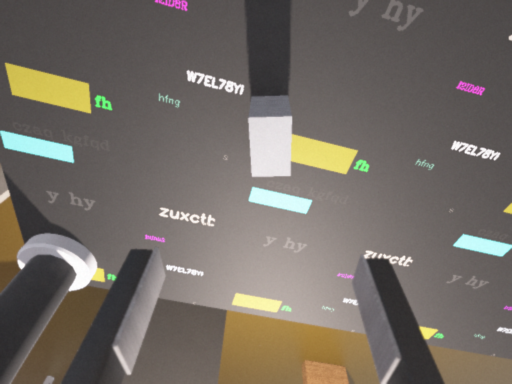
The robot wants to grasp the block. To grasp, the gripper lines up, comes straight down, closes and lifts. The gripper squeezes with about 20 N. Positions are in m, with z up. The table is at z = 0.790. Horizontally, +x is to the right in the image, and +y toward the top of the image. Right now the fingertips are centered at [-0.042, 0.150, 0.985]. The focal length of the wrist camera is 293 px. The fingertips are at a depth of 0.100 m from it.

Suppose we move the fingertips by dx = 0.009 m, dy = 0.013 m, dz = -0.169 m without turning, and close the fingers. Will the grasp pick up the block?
No.

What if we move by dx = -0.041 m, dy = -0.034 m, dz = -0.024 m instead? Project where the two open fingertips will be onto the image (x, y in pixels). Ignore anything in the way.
[105, 269] and [243, 274]

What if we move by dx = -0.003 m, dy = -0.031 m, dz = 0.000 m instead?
[168, 314] and [332, 320]

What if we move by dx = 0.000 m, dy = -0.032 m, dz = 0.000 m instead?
[176, 315] and [339, 321]
